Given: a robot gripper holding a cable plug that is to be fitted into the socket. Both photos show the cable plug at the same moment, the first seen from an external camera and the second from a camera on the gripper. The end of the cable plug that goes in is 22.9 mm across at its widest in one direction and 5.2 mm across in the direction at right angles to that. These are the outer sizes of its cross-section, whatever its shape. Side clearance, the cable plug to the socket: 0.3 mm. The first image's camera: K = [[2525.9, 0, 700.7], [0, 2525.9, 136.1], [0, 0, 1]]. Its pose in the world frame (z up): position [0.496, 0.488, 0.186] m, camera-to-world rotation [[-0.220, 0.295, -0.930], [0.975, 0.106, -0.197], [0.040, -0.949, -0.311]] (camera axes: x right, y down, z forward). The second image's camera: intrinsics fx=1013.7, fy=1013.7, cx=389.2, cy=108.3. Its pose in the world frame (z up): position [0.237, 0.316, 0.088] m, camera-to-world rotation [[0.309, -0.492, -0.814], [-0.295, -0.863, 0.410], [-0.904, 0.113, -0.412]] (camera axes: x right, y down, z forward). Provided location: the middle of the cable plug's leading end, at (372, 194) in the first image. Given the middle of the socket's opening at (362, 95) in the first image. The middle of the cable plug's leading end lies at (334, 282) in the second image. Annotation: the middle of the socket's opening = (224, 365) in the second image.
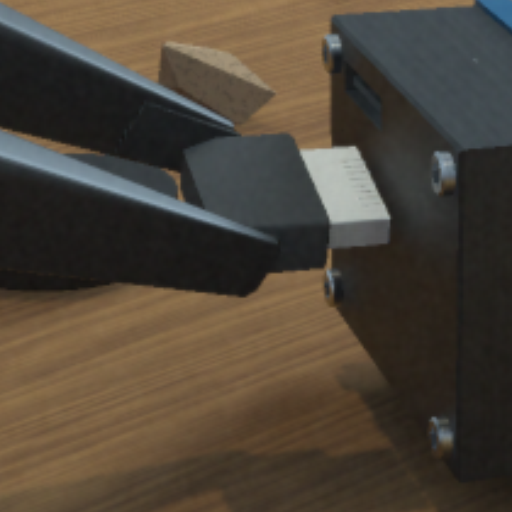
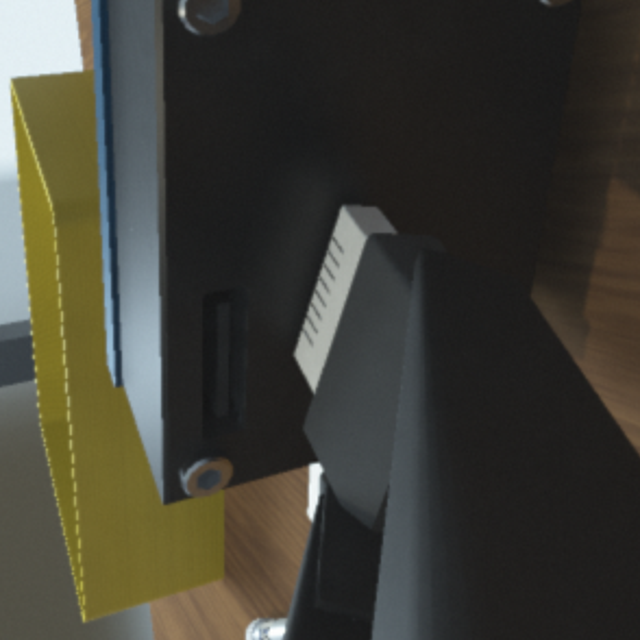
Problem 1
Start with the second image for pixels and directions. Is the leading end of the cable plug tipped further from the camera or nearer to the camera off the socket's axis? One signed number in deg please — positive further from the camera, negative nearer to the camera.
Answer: 0

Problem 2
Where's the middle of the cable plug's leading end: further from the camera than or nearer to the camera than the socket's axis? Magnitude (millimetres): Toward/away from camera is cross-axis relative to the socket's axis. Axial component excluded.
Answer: 3.7 mm nearer

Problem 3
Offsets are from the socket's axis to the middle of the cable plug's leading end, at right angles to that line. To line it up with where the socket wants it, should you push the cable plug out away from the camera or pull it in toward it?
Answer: Push out

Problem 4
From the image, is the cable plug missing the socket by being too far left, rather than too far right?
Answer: No

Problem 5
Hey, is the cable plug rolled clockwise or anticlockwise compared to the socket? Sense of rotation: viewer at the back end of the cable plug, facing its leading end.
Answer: clockwise

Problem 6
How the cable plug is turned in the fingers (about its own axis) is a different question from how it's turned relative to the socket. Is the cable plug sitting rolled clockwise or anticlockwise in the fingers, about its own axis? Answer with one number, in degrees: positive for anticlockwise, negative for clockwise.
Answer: 3

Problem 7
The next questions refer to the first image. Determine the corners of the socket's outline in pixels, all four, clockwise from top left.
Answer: (344, 59), (381, 98), (381, 132), (344, 91)

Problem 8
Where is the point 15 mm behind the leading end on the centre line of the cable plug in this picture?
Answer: (284, 201)

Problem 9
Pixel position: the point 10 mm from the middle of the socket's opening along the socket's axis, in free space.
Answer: (304, 99)

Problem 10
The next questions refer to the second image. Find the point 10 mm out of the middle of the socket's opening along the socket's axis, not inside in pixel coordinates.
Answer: (248, 417)

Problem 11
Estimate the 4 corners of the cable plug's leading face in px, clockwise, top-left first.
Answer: (341, 203), (378, 206), (328, 355), (293, 355)

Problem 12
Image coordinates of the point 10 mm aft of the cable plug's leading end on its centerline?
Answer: (364, 329)

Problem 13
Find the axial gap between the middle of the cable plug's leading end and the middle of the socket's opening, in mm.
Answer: 1.2

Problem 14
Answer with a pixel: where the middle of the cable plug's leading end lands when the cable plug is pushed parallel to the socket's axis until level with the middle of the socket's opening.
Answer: (331, 277)

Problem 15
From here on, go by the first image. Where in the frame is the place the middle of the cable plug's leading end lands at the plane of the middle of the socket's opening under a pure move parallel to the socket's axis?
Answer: (379, 193)
